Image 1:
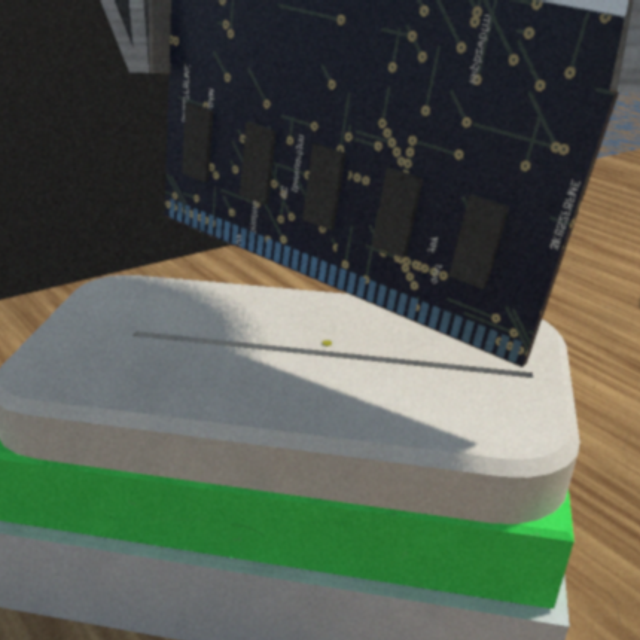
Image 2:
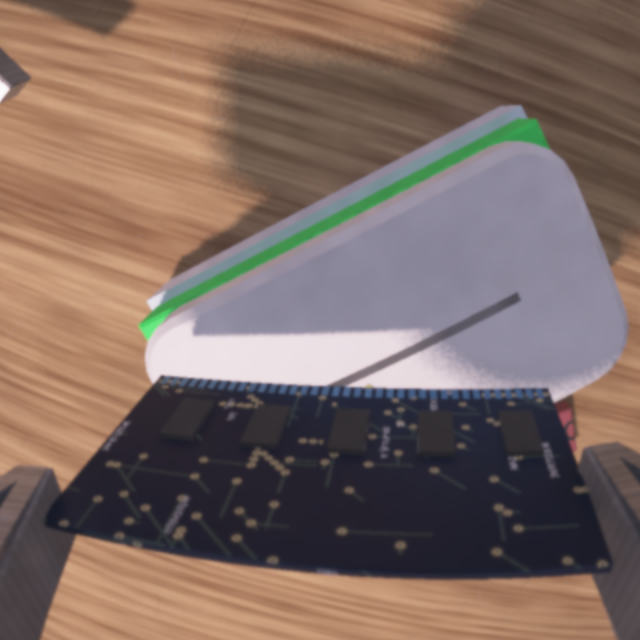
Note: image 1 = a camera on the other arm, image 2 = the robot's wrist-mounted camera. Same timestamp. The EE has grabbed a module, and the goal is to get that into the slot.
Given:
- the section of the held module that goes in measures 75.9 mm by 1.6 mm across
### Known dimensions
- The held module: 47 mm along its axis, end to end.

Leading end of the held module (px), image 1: (323, 281)
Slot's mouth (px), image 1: (323, 353)
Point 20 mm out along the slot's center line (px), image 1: (328, 252)
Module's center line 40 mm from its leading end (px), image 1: (363, 24)
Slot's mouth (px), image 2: (360, 374)
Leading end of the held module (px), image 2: (348, 389)
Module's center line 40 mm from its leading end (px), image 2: (315, 532)
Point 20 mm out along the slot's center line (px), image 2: (361, 419)
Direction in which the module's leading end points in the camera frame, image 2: [0.17, -0.24, 0.96]
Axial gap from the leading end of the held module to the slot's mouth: 17 mm
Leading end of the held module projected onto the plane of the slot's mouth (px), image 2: (349, 355)
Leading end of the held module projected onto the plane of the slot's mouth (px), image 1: (319, 366)
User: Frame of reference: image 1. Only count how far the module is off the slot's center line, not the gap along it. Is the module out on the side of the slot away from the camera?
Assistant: No
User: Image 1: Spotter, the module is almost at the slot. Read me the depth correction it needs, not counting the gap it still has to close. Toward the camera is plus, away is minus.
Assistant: -5 mm
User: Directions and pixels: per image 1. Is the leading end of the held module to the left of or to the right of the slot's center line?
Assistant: Left
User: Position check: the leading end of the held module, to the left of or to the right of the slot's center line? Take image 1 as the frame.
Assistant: Left
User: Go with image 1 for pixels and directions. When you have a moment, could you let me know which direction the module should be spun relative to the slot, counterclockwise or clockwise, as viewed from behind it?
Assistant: Counterclockwise
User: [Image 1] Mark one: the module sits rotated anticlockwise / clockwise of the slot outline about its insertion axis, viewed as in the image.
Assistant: clockwise
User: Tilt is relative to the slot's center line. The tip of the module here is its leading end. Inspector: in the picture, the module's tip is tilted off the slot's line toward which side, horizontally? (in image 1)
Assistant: Left
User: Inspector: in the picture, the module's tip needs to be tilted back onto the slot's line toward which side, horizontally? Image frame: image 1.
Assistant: Right
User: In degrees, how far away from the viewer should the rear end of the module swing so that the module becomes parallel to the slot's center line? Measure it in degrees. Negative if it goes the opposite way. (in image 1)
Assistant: 1
